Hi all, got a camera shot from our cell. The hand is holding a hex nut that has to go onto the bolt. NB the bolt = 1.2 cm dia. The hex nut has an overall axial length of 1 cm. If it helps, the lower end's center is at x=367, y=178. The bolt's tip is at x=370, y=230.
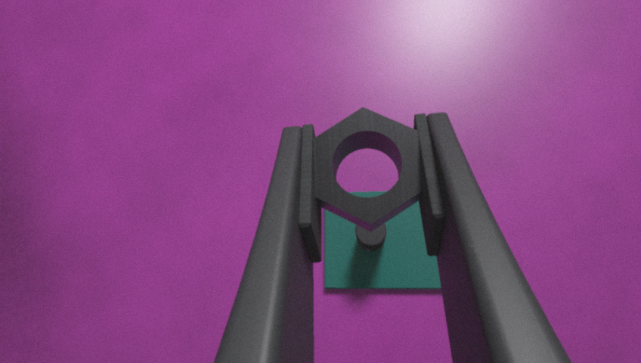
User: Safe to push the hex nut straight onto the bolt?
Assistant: Yes. It's lined up and straight, so guide it straight on.
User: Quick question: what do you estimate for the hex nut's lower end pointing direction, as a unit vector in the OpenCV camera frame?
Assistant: [0.12, 0.24, 0.96]
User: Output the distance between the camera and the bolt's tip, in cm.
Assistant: 16.3 cm
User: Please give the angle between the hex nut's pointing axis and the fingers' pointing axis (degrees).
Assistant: 67 degrees
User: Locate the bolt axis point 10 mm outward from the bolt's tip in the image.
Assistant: x=370, y=226
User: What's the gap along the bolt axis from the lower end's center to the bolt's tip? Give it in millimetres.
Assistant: Can't tell exactly when looking along the axis: about 72 to 89 mm. A side view would settle it.
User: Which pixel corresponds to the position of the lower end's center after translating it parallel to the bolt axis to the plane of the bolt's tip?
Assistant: x=370, y=230
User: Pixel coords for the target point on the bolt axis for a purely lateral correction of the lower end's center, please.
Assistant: x=367, y=177
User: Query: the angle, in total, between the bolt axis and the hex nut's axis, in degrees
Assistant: 1 degree
